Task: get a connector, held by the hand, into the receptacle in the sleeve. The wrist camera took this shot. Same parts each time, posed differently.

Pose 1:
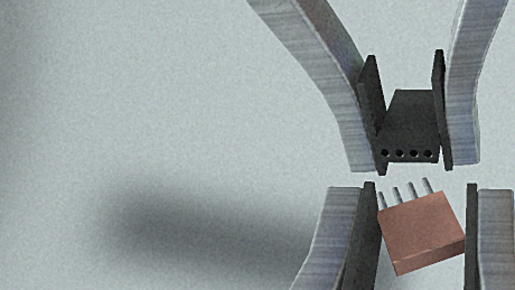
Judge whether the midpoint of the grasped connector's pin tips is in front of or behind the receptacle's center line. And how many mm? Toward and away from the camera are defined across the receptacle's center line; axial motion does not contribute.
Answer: 2 mm behind

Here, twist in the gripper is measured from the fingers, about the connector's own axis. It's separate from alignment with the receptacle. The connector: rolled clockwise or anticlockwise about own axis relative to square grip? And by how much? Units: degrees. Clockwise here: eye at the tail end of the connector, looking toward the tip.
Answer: 7.1 degrees anticlockwise

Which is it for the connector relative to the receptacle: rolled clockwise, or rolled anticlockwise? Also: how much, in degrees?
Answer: 8.9 degrees anticlockwise
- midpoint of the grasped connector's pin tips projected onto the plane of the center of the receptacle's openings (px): [408, 161]
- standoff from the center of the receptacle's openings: 13 mm

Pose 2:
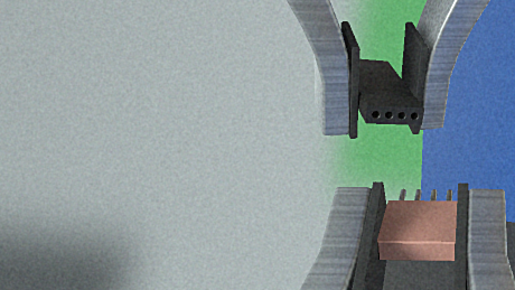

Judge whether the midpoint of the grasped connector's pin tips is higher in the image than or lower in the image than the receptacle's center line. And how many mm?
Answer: 6 mm lower

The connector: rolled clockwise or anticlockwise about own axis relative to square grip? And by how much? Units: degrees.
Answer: 0.0 degrees

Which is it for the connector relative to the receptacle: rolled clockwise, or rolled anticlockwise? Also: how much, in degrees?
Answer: 10.7 degrees anticlockwise
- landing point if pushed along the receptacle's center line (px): [393, 136]
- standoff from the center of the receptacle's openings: 29 mm

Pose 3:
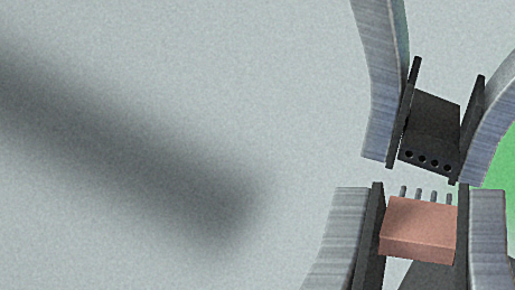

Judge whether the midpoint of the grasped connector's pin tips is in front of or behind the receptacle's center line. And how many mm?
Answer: 2 mm in front

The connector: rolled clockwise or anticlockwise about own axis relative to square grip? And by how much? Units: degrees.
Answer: 9.7 degrees clockwise

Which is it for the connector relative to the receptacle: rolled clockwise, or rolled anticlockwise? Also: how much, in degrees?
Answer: 12.5 degrees anticlockwise
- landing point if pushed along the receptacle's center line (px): [430, 155]
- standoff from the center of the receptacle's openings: 18 mm

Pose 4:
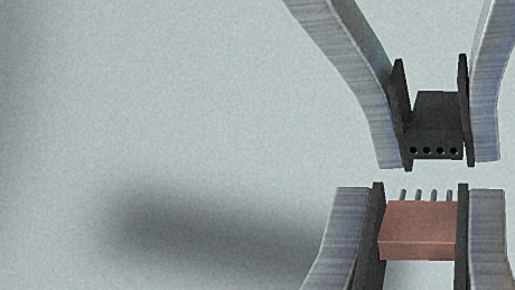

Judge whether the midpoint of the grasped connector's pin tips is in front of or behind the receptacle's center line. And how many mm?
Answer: 0 mm

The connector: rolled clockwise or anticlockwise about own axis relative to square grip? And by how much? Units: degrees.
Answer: 0.0 degrees

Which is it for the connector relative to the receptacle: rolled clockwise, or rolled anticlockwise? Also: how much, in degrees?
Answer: 0.0 degrees
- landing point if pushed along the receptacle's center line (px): [433, 150]
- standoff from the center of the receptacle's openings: 21 mm

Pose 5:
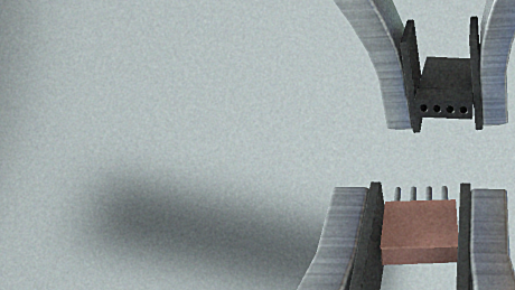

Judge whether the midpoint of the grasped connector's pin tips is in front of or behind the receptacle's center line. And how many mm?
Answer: 9 mm behind

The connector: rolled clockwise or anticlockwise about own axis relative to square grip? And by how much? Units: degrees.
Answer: 0.2 degrees clockwise

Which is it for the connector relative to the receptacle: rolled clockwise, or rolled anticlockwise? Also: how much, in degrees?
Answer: 1.9 degrees anticlockwise
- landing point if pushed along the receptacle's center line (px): [430, 138]
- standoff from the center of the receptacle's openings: 28 mm

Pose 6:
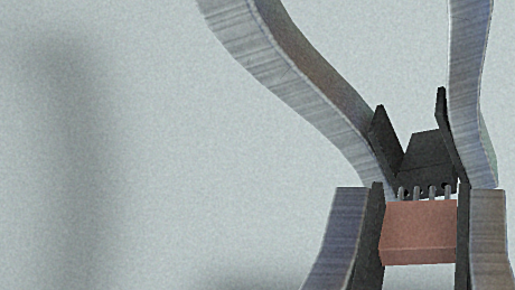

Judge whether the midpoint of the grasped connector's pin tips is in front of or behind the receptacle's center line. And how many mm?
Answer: 7 mm in front

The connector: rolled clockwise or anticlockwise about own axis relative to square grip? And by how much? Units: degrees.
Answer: 2.7 degrees anticlockwise

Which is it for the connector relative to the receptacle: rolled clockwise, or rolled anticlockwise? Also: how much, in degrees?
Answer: 9.3 degrees clockwise
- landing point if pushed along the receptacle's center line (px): [430, 165]
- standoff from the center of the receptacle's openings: 13 mm
